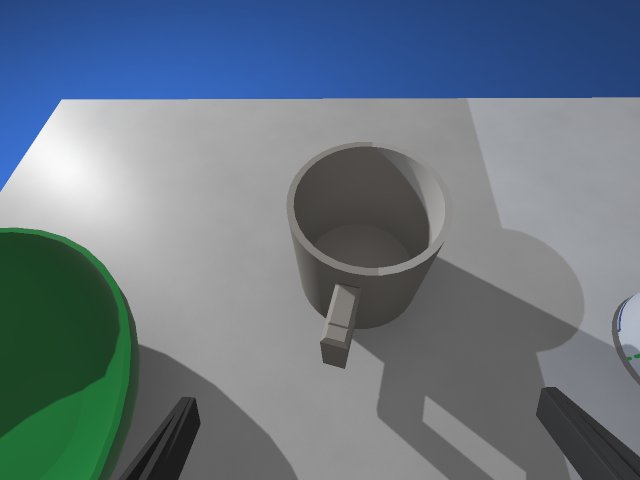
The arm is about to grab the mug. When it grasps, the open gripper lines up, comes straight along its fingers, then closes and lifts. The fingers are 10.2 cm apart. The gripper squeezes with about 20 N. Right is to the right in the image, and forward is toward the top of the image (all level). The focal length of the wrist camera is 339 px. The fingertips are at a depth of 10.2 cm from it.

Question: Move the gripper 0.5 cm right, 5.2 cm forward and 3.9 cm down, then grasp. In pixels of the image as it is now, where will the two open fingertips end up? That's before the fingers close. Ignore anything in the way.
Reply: [257, 295] and [470, 288]

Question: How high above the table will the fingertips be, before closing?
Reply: 5.5 cm

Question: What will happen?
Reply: It's held firmly, and lifts cleanly.

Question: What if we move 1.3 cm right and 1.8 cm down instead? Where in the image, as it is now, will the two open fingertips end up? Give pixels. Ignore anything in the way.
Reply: [254, 414] and [550, 406]
